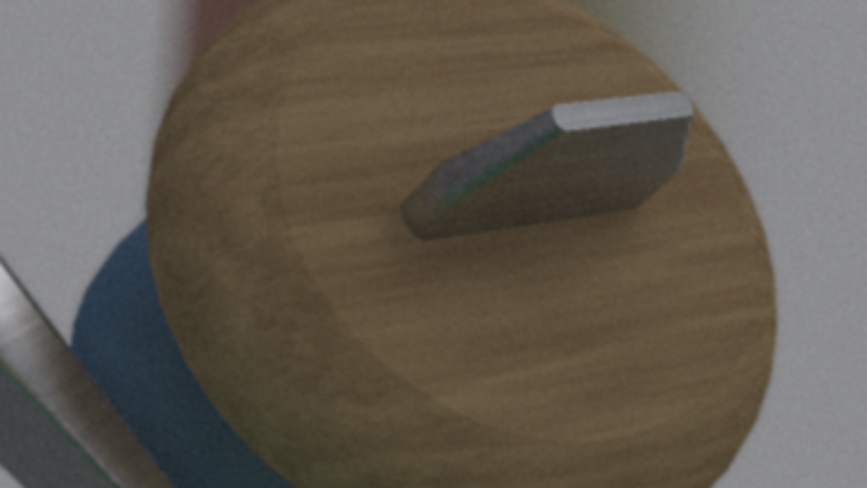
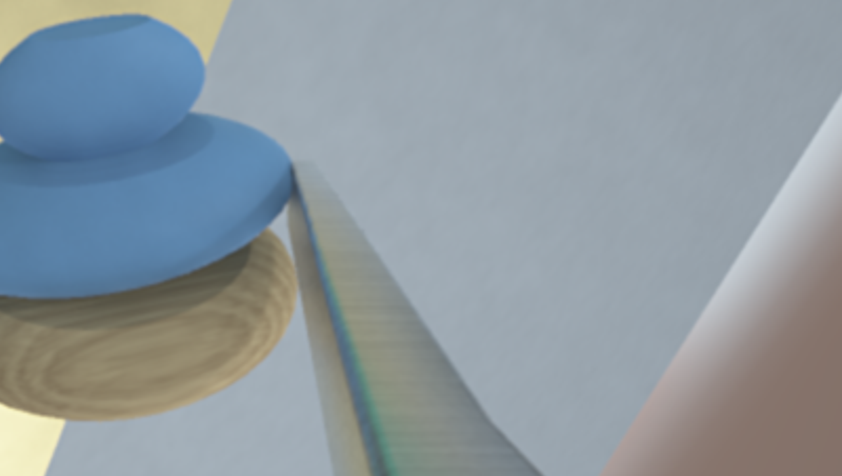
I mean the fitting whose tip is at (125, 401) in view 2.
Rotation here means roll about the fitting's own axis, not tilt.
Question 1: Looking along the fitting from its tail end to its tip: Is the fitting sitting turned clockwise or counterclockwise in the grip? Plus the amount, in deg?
18° counterclockwise
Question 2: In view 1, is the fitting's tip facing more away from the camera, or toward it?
toward
